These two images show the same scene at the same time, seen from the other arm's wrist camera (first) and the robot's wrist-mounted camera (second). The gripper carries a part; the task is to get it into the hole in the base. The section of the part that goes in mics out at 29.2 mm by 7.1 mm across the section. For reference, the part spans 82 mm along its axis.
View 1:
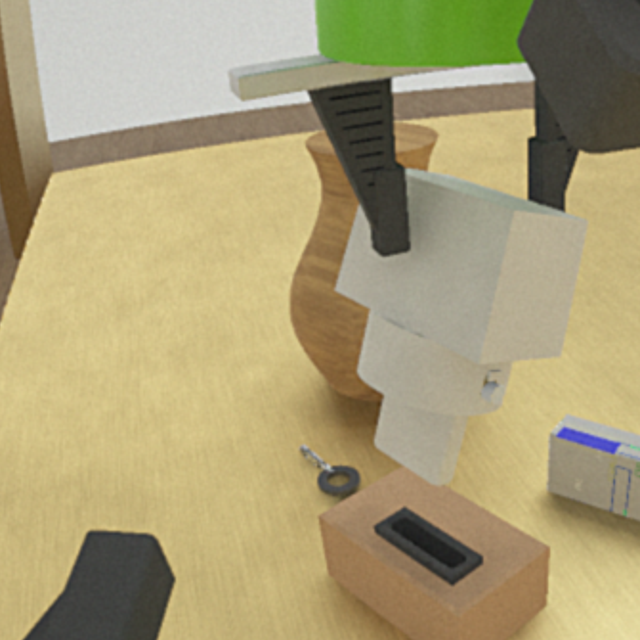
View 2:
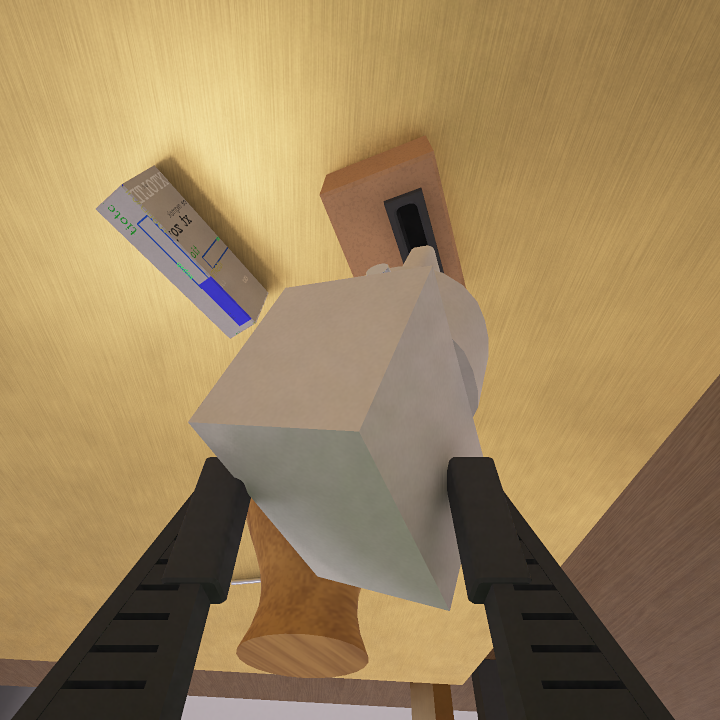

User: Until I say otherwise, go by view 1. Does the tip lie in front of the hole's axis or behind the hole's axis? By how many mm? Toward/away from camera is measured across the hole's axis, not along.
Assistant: behind, 0.4 mm
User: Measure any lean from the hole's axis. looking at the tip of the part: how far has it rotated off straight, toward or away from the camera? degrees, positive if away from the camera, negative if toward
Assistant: -12°
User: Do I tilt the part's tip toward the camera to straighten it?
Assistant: No.
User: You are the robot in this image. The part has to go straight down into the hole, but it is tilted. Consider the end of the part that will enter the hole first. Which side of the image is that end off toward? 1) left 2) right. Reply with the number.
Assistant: 1
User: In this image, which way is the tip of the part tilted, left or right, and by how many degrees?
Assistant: Left, 16 degrees
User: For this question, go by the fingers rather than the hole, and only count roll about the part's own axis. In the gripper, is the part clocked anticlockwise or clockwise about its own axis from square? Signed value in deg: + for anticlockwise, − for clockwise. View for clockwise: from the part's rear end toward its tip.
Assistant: 21
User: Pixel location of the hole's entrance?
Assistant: [427, 539]
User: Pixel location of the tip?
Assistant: [411, 463]
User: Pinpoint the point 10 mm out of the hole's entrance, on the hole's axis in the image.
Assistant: [425, 515]
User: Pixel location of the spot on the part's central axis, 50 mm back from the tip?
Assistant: [449, 301]
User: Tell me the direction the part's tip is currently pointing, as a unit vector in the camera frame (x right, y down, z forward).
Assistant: [-0.25, 0.93, 0.26]
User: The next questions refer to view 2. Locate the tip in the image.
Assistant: [433, 286]
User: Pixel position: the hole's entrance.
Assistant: [416, 244]
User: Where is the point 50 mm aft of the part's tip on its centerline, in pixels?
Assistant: [385, 399]
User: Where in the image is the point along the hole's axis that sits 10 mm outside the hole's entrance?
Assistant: [419, 255]
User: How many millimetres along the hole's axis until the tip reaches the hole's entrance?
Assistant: 30.1 mm
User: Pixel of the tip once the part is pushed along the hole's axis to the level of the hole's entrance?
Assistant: [423, 248]
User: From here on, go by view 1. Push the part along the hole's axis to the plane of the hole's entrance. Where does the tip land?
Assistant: [416, 539]
